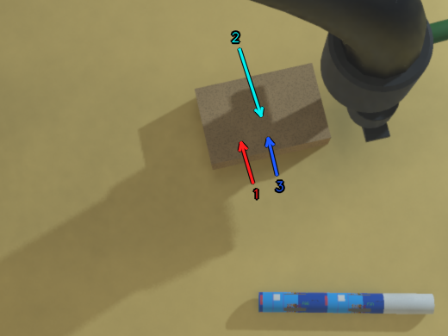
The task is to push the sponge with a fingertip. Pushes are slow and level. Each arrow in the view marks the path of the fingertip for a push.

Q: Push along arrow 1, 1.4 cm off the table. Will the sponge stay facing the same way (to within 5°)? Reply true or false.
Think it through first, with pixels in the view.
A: The push goes from (252, 182) to (241, 142).
In the view, it goes mostly up.
The center of mass is at (262, 116).
The push's line passes left of the center of mass.
Pushing up, left of the center of mass, turns it clockwise.
Answer: false
